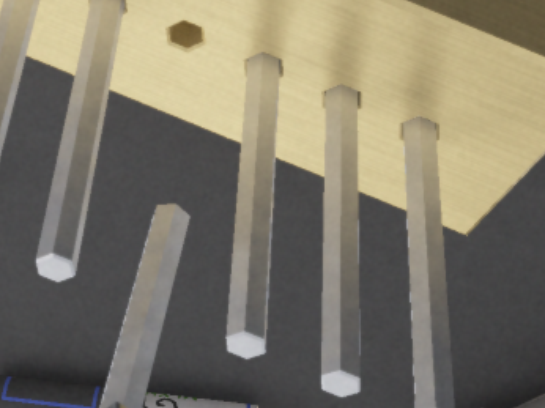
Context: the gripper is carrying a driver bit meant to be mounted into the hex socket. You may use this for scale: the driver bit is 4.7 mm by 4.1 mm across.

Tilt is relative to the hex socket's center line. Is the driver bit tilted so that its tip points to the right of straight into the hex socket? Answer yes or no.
yes

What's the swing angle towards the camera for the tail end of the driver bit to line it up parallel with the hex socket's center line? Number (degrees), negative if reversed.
-4

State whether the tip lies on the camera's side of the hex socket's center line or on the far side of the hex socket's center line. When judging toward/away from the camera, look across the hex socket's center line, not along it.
far side

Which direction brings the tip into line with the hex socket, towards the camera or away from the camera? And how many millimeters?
towards, 4 mm

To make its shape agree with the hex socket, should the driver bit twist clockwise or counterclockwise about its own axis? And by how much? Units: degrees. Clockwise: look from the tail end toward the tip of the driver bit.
counterclockwise, 20 deg

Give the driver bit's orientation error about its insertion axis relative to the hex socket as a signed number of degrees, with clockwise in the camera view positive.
20°

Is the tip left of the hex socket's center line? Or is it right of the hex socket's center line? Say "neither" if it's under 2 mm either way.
neither

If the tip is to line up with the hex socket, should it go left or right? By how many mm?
left, 1 mm

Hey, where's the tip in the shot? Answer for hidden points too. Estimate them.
(171, 215)

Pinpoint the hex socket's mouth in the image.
(185, 36)

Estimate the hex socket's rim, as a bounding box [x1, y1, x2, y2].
[168, 22, 202, 49]

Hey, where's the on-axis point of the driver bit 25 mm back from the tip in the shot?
(130, 370)

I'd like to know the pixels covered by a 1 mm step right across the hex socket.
7.5

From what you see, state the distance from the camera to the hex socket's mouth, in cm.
20.3 cm

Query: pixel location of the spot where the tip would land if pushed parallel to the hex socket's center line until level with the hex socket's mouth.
(190, 60)
